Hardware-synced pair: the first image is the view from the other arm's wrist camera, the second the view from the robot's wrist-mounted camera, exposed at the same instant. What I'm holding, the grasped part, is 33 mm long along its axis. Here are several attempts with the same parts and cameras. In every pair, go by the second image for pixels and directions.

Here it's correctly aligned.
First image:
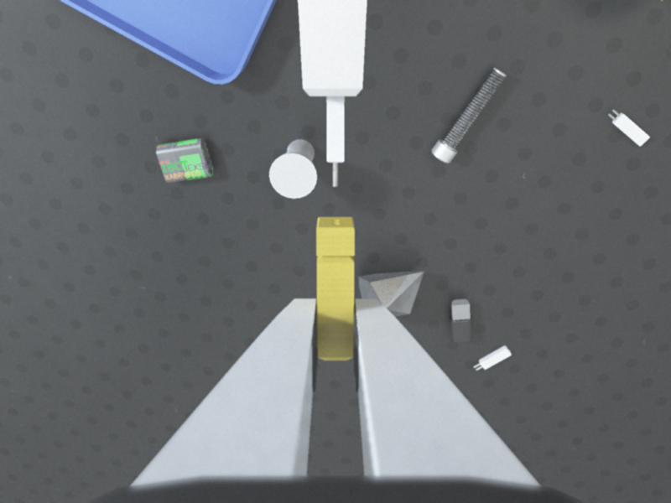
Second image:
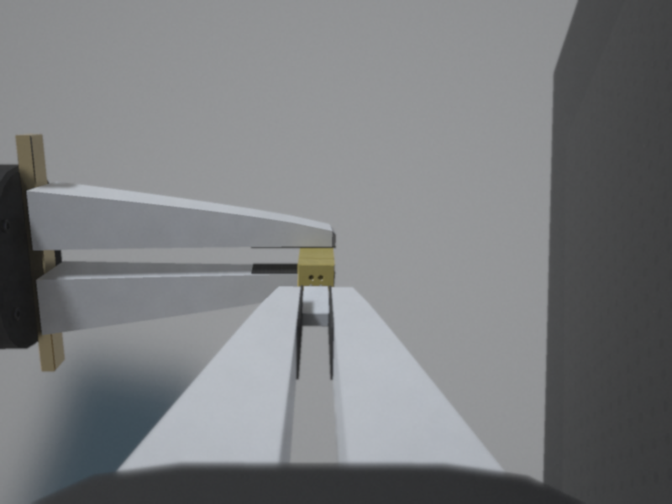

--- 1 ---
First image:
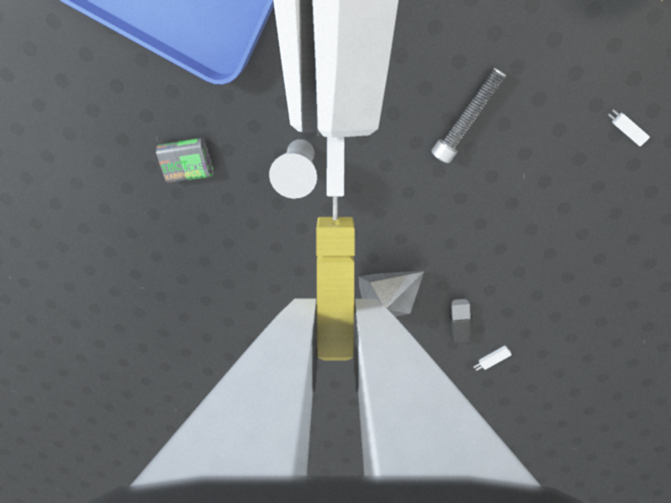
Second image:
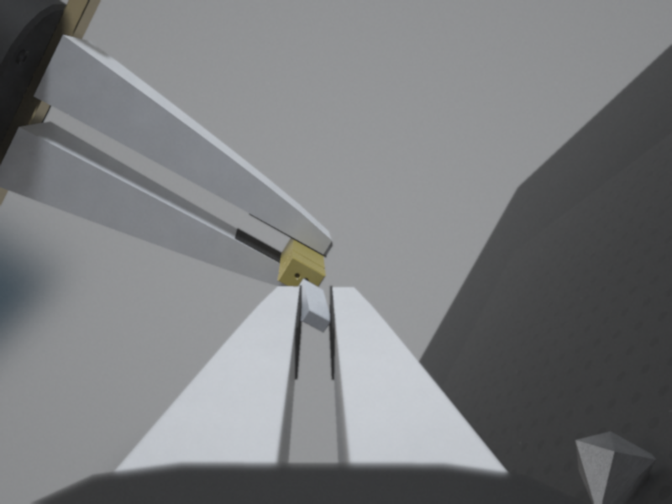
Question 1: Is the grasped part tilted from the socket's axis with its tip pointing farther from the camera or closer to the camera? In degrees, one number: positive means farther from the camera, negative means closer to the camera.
-3

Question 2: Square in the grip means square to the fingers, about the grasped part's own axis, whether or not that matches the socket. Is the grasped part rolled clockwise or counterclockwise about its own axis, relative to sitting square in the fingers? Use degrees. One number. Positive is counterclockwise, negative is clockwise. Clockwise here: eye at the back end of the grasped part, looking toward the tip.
-32

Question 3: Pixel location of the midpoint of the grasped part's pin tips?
x=308, y=282

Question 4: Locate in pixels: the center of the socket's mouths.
x=301, y=278
